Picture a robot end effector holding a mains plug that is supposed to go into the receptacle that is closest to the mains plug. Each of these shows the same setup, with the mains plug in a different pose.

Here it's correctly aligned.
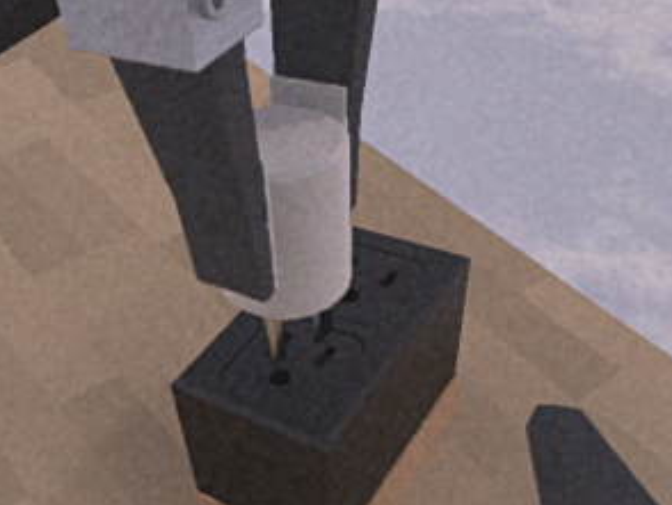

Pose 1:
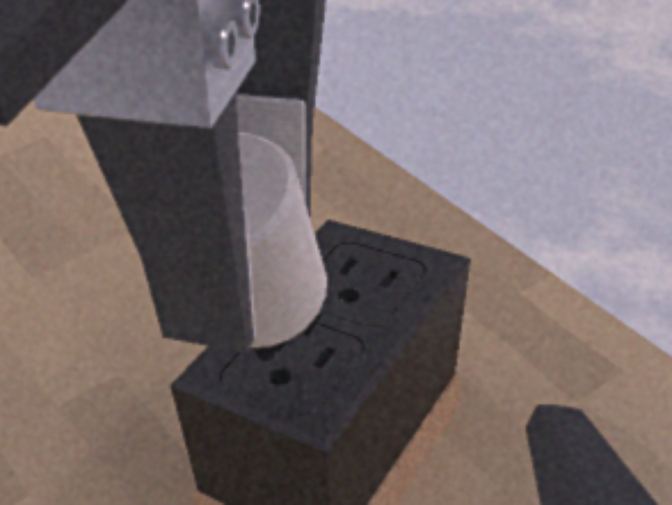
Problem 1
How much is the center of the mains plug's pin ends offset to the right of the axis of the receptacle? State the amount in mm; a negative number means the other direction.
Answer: -2.5

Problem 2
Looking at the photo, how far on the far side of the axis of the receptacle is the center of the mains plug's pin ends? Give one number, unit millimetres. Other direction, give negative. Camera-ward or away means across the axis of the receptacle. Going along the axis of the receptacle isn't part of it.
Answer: -1.2

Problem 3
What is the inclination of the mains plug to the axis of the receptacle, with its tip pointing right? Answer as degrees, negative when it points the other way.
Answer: +9

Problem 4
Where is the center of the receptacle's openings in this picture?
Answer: (292, 361)

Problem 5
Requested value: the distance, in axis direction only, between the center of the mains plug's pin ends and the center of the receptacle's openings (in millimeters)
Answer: 10.6 mm

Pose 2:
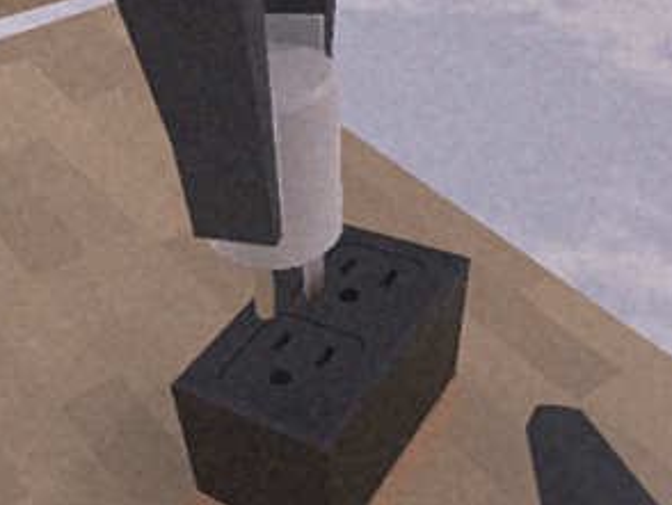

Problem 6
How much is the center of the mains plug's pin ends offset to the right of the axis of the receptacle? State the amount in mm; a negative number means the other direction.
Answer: -1.5

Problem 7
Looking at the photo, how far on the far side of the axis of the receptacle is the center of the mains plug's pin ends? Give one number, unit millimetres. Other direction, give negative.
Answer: +2.5

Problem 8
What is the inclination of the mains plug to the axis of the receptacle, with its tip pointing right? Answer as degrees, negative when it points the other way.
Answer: 0

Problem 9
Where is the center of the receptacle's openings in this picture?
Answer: (292, 361)

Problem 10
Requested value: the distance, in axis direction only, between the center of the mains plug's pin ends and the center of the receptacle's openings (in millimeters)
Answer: 18.1 mm

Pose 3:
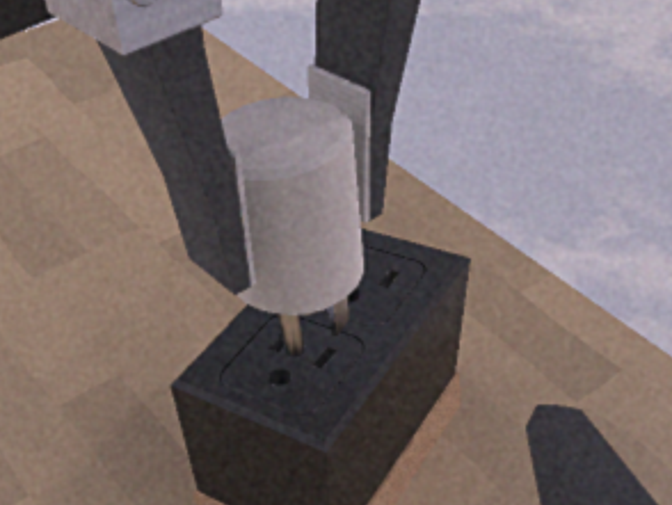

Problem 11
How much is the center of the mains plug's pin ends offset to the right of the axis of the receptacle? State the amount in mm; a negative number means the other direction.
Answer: +4.1

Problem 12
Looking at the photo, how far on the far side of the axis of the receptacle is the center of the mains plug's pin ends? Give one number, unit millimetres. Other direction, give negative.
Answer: -0.9

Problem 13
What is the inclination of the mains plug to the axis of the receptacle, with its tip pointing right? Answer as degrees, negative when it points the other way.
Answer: +4

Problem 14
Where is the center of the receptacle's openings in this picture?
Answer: (292, 361)

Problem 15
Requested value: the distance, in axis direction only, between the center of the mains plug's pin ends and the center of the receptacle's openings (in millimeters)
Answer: 8.9 mm
